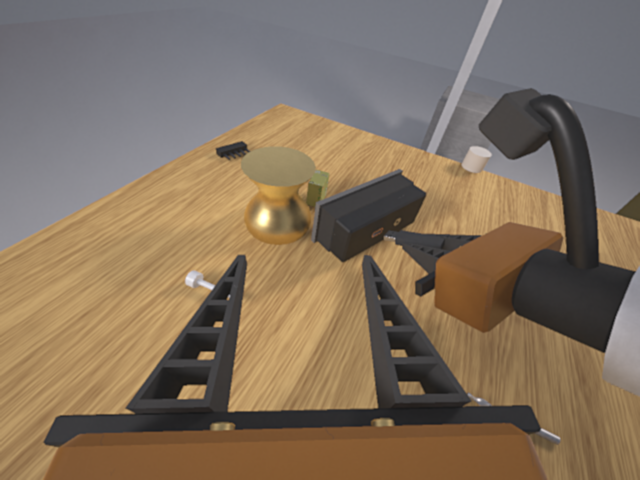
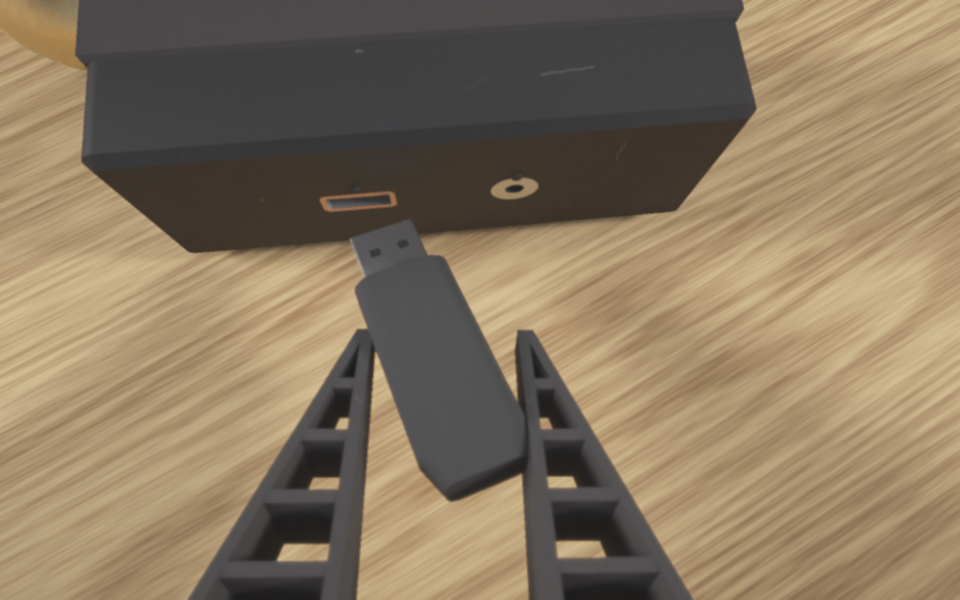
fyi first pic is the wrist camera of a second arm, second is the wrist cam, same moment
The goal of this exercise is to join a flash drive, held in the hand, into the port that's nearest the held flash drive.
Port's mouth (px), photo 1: (377, 232)
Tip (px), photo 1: (386, 235)
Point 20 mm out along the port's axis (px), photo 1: (392, 245)
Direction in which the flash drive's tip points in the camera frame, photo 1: [-0.81, -0.18, 0.56]
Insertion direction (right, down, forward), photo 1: [-0.62, -0.61, 0.49]
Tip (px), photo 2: (382, 235)
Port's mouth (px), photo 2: (359, 201)
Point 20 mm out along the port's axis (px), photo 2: (364, 300)
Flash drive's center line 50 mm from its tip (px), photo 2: (482, 466)
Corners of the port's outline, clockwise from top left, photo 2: (324, 199), (389, 193), (391, 204), (329, 209)
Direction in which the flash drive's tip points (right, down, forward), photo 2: [-0.38, -0.73, 0.58]
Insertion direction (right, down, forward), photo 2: [-0.10, -0.96, 0.27]
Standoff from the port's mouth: 0.79 cm
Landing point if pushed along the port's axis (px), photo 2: (379, 197)
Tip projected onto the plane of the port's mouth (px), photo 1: (380, 230)

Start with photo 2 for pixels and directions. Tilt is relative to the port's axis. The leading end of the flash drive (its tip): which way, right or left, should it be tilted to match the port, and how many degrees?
Right, 13.6°

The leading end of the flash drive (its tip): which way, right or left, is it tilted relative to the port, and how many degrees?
Left, 13.6°

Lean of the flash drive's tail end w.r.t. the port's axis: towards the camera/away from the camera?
Towards

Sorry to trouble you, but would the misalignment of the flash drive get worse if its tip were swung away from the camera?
Yes

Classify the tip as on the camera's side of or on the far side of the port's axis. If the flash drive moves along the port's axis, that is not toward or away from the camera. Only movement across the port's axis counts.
Camera's side

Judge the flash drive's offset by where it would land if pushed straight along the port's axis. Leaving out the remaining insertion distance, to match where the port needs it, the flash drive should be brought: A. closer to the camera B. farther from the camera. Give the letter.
B

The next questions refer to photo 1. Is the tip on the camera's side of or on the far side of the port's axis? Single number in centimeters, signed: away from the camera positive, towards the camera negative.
0.22

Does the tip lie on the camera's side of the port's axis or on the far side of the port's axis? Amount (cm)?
Far side, 0.22 cm

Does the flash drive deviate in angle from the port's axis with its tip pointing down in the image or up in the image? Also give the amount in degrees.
Down, 27.2°
